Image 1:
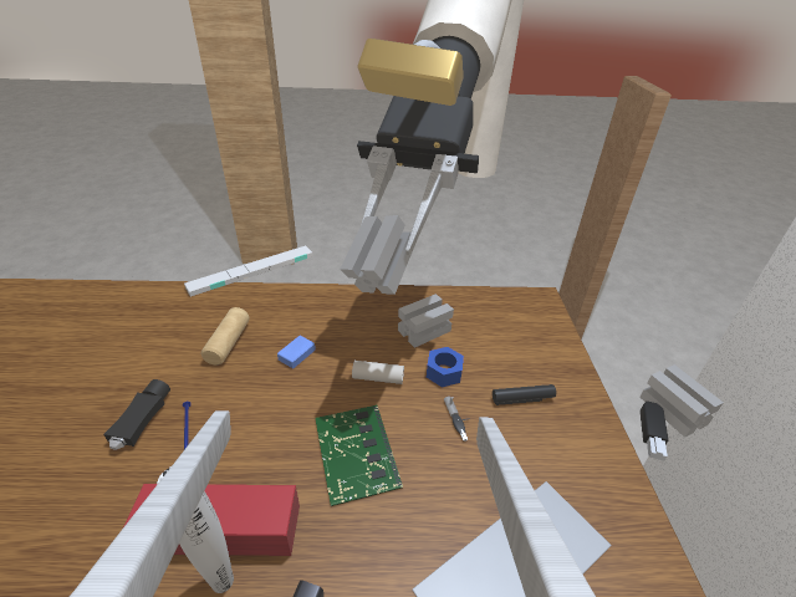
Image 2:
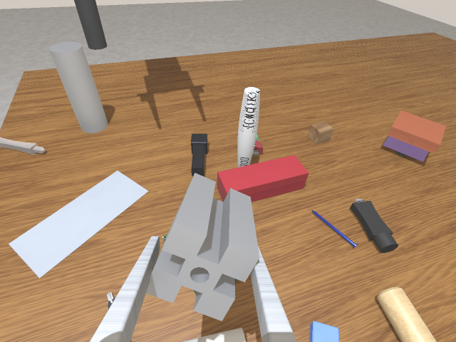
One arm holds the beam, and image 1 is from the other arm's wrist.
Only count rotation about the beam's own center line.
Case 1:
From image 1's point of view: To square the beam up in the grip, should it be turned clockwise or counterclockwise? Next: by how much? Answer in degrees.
clockwise, 21°
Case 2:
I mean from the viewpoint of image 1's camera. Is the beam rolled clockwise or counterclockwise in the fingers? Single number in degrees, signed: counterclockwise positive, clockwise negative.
21
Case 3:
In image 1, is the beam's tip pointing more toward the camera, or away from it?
toward
